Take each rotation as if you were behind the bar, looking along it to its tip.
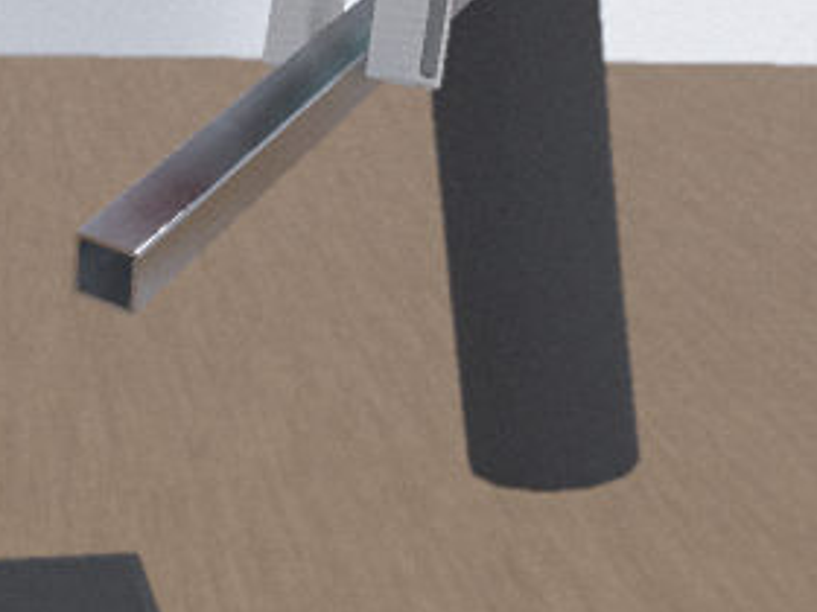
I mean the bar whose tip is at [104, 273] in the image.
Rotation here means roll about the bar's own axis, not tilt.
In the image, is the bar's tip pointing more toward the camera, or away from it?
toward
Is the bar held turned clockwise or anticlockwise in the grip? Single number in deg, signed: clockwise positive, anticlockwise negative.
-14
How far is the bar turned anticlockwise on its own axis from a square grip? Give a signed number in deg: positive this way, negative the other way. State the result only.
+14
